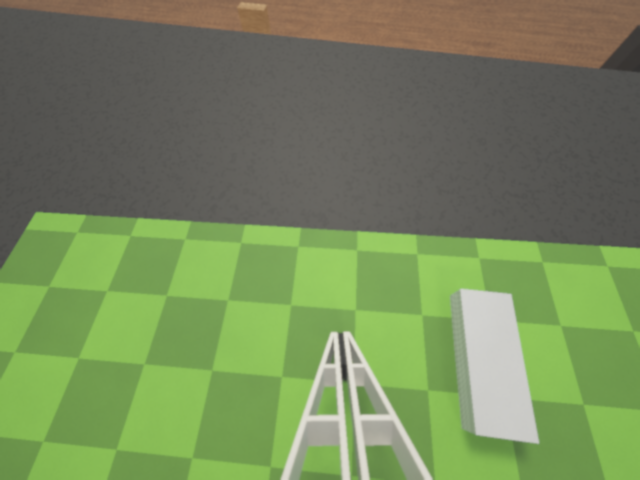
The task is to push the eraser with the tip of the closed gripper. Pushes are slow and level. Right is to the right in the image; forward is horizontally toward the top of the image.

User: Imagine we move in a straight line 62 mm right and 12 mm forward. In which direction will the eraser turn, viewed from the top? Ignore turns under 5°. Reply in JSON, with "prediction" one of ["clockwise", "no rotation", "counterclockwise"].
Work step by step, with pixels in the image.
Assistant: The push goes from [340, 340] to [469, 313].
In the image, it goes mostly right.
The center of mass is at [487, 358].
The push's line passes above the center of mass.
Pushing right, above the center of mass, turns it clockwise.
Answer: {"prediction": "clockwise"}
